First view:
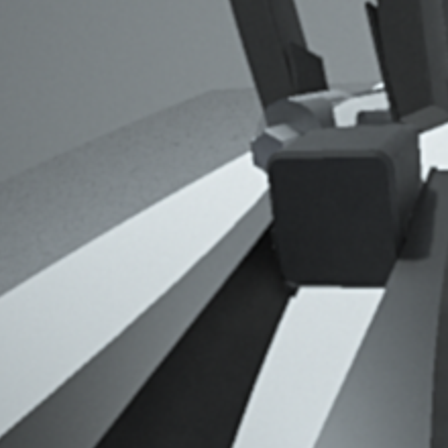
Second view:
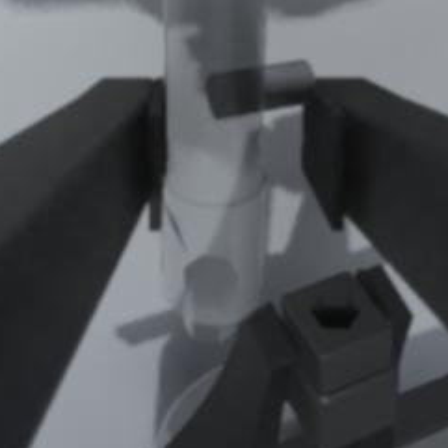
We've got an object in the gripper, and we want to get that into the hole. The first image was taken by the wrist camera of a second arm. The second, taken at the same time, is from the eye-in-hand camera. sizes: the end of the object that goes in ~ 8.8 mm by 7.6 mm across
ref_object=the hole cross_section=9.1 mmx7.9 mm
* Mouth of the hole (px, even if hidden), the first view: (379, 172)
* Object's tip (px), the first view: (267, 153)
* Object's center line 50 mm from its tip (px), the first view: (370, 121)
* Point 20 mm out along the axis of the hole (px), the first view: (404, 145)
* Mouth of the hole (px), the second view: (335, 311)
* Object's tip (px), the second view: (209, 327)
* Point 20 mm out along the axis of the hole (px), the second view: (333, 230)
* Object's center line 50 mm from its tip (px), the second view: (214, 58)
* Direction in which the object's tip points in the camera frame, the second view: [0.00, 0.90, 0.44]
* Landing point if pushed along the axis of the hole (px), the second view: (214, 366)
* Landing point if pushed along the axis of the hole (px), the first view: (244, 166)
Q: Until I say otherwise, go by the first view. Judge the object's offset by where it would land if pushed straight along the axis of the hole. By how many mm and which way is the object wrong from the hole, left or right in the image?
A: 24.2 mm left
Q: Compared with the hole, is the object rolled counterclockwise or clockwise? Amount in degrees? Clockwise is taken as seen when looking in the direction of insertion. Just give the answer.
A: Clockwise, 3.1 degrees
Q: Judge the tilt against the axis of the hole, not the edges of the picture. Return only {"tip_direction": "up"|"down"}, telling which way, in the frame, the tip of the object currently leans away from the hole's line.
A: {"tip_direction": "up"}
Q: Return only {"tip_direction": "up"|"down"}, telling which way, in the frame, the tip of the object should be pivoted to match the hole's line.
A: {"tip_direction": "down"}
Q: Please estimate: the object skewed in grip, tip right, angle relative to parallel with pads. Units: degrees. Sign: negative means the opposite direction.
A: 0.0
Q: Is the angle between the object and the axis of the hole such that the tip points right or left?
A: Left
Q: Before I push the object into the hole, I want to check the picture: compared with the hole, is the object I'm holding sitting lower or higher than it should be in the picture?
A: higher
